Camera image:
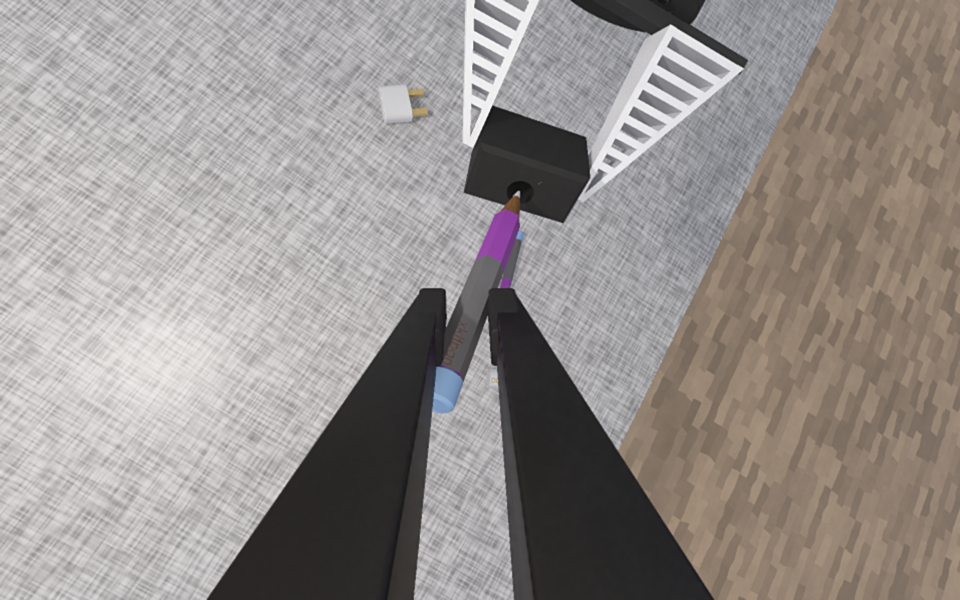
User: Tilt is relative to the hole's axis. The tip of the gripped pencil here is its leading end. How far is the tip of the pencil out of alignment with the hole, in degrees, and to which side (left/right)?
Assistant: 11 degrees, right

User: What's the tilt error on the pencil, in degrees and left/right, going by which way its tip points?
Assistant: 11° right

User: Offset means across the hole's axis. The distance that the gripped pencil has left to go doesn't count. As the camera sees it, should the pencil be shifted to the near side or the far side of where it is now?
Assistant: the far side

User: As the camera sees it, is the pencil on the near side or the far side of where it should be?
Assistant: the near side
